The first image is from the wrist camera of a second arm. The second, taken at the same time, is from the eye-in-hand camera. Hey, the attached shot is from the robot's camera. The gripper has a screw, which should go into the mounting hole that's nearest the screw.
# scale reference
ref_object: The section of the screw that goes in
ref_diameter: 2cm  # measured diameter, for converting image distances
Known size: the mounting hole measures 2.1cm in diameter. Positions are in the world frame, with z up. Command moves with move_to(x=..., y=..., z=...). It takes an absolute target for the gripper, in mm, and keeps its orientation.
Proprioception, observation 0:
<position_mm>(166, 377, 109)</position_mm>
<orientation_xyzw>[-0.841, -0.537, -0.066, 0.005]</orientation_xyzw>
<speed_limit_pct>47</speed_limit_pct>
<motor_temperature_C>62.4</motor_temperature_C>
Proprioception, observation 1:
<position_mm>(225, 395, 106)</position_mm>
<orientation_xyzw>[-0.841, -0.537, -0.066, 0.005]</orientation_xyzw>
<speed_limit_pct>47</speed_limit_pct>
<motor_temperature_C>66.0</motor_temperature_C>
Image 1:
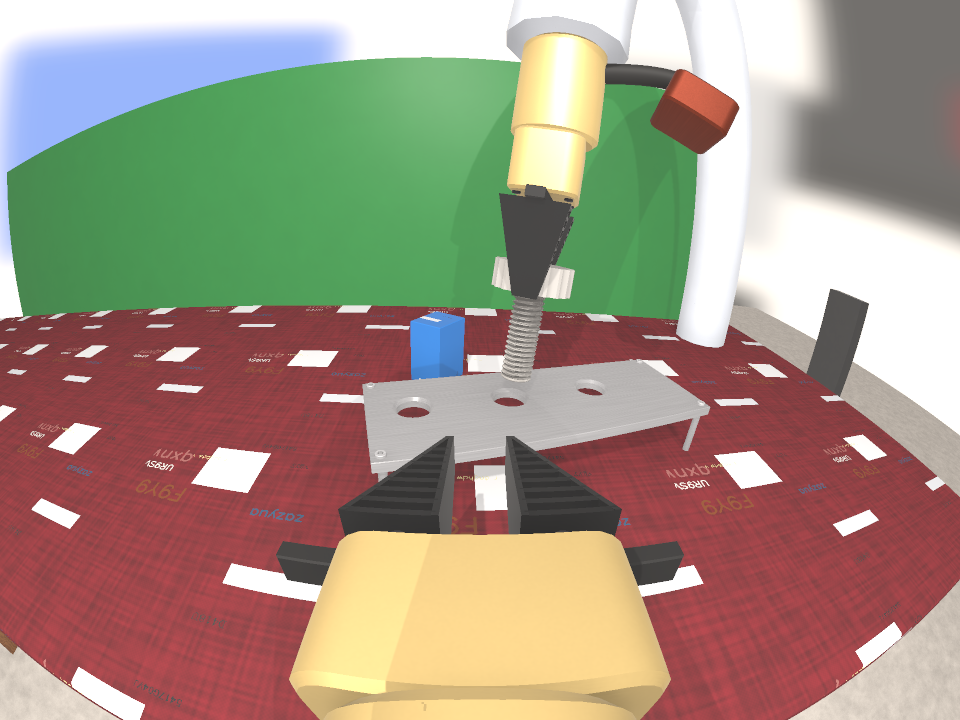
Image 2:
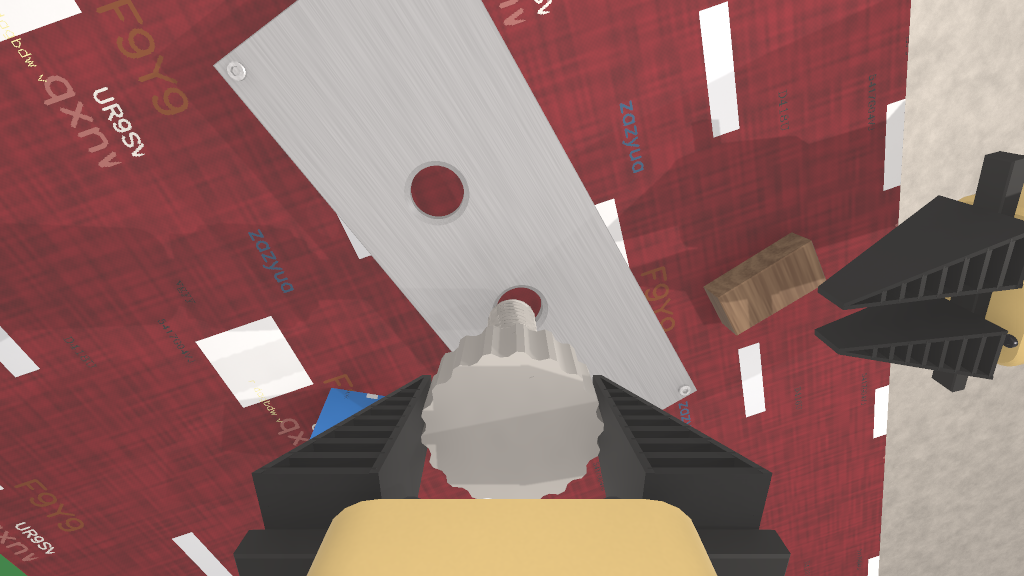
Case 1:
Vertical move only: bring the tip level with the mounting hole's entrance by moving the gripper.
move_to(x=225, y=395, z=94)
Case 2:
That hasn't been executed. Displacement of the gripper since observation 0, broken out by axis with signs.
(59, 18, -3)
